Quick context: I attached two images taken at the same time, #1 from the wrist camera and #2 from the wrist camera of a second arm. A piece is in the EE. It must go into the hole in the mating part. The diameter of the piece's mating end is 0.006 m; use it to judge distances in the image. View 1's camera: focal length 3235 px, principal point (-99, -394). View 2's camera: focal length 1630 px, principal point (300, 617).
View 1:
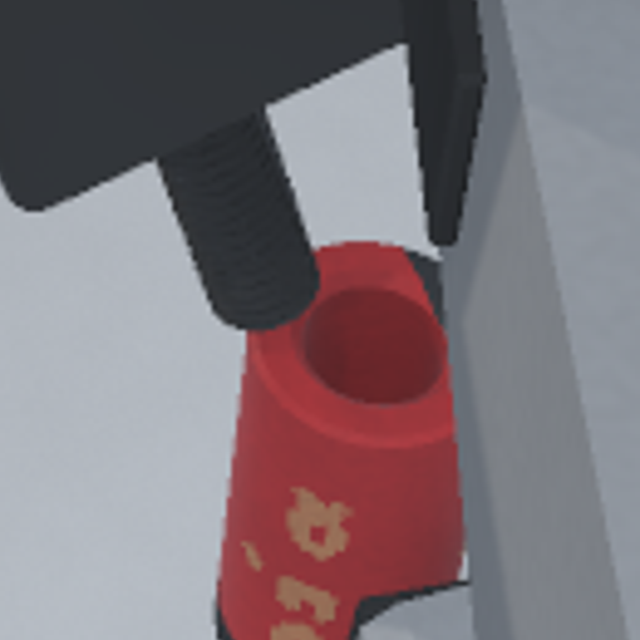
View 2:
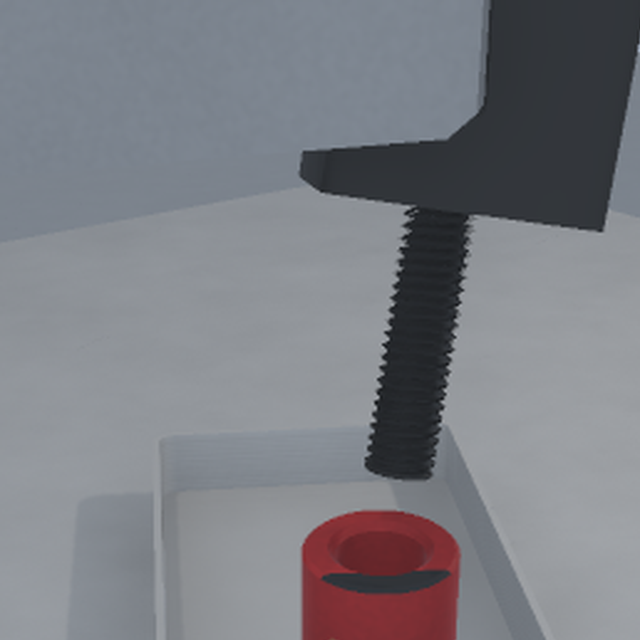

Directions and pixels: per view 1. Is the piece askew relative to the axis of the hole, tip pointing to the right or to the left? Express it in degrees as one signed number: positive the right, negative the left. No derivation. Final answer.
+18.1

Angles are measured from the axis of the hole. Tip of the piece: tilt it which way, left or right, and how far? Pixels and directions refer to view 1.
18.1° to the left
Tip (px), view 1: (265, 288)
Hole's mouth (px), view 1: (376, 336)
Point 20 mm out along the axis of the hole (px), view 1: (418, 73)
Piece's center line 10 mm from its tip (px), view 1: (217, 154)
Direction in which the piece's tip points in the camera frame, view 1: [0.30, 0.77, 0.56]
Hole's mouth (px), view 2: (381, 547)
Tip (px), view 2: (398, 472)
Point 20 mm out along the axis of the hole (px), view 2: (387, 319)
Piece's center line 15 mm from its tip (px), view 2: (427, 292)
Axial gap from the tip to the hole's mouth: 3.8 mm
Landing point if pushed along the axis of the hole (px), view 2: (396, 511)
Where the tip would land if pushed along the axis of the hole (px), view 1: (259, 335)
